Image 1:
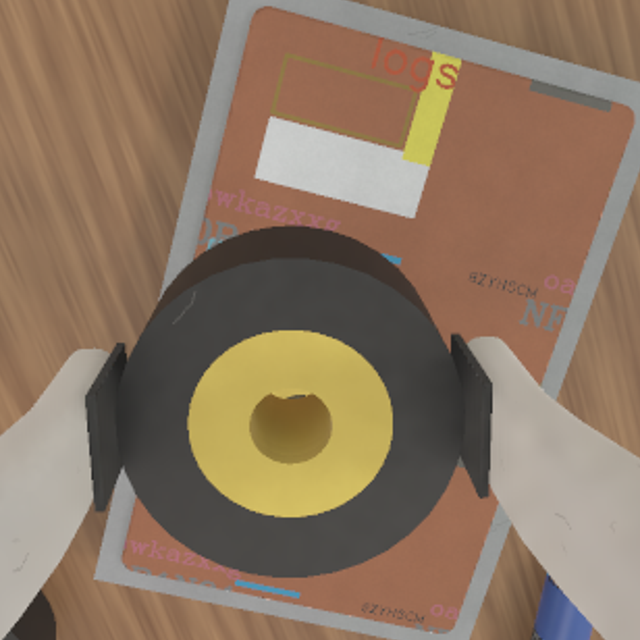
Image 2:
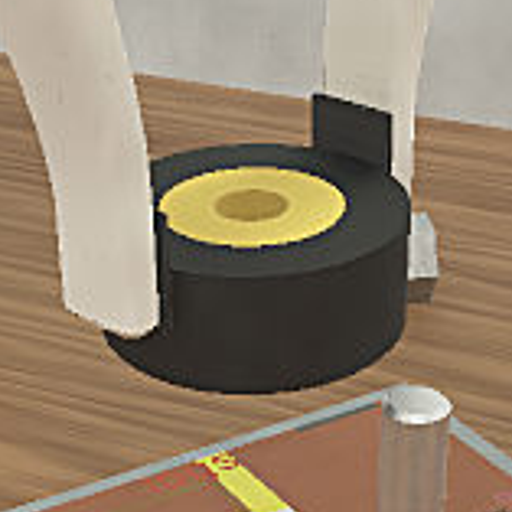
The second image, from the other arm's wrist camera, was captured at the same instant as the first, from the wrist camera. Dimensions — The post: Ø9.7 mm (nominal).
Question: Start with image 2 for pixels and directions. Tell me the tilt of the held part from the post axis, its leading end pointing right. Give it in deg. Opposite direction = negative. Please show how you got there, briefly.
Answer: Leading end at [253, 321]
10 mm back along its center line: [252, 258]
If it were straight, that would be at [252, 258]
The difference has a component of 0.5 px left
At about 6.94 px/mm, that's 0.5 / 6.94 = 0.1 mm
Its tail end leans asin(0.1 / 10) = 1° that way, so its leading end points right
Answer: +1
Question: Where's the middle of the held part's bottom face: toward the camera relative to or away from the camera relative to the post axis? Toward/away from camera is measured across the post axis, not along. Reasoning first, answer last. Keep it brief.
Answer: Image 2: leading end at [253, 321], post at [416, 400]
Image 1: leading end at [291, 367], post at [304, 526]
Let g be the gap along the axis, d the offset away from image 2's camera, and s the offset to the right in image 2
s ≈ -23.6 mm
In image 2 it looks 10.5 mm out along the axis: 0.87 g + 0.49 d + 0.03 s = 10.5
In image 1 it looks -22.4 mm out along the axis: 0.58 g - 0.51 d + 0.64 s = -22.4
Solving: g = 2.9 mm, d = 17.7 mm
Answer: Away
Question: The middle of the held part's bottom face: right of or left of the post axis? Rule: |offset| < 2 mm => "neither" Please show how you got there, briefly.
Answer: Leading end at [253, 321], post at [416, 400]
Gap along the axis ≈ 2.8 mm
Pushed straight on, it lands at [253, 338]
Its miss has a component of 164.3 px left
Scale that way ≈ 6.97 px/mm
Offset = 164.3 / 6.97 = 23.6 mm
Answer: Left
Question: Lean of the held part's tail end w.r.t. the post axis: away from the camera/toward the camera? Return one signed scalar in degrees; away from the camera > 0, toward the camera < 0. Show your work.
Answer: Leading end at [253, 321]
10 mm back along its center line: [252, 258]
If it were straight, that would be at [252, 258]
The difference has a component of 0.4 px toward the camera
At about 3.02 px/mm, that's 0.4 / 3.02 = 0.1 mm
Its tail end leans asin(0.1 / 10) = 1° that way, so its leading end points away from the camera
Answer: -1
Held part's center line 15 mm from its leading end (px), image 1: [290, 414]
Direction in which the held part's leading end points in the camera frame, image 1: [-0.02, -0.22, 0.98]
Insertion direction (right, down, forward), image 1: [-0.03, -0.22, 0.98]
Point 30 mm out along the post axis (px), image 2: [429, 194]
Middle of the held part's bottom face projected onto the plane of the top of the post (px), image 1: [290, 359]
